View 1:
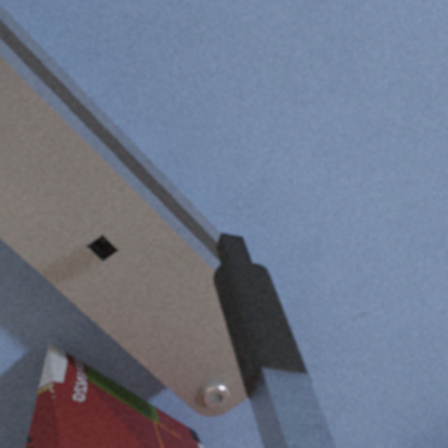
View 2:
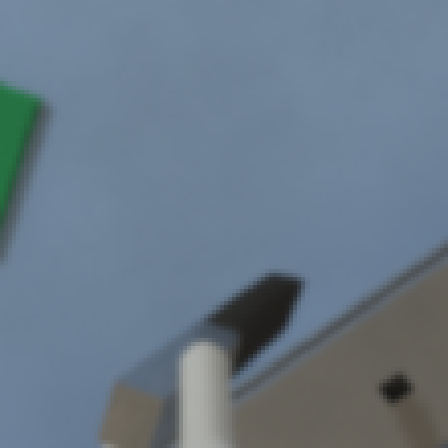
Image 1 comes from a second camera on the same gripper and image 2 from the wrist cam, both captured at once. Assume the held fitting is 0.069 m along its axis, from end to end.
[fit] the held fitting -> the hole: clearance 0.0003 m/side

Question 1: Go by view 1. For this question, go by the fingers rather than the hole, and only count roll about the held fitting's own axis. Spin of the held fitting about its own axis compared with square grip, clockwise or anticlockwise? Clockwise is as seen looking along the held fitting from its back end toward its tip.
anticlockwise
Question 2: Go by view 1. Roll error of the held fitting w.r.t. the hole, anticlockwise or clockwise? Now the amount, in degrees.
35 degrees anticlockwise
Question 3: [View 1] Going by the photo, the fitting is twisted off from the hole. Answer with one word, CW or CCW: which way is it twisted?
CCW
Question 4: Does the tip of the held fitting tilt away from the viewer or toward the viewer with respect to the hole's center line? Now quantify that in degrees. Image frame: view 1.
7 degrees away
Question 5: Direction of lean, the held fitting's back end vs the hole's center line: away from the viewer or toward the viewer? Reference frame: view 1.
toward
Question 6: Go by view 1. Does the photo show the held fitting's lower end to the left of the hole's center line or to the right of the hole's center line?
right
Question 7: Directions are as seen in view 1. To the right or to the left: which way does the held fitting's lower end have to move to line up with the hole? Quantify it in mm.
19.8 mm left
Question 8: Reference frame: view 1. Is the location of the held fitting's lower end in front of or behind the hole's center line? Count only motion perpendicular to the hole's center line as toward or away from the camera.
in front
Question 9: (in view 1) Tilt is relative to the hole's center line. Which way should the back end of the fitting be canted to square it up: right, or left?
It should be canted left.
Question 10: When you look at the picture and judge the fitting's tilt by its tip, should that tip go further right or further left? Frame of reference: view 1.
The tip should go further right.
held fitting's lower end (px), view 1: (229, 241)
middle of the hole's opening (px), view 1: (102, 248)
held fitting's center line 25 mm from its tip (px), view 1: (257, 324)
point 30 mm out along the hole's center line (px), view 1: (103, 363)
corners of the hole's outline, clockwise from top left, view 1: (87, 246), (102, 235), (118, 250), (103, 260)
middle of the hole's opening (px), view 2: (396, 388)
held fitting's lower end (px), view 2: (292, 289)
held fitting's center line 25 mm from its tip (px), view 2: (247, 326)
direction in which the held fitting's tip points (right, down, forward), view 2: [0.28, -0.19, 0.94]
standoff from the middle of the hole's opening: 20.6 mm
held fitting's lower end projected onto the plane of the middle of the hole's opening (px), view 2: (304, 257)
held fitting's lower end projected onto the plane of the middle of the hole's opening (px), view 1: (217, 173)
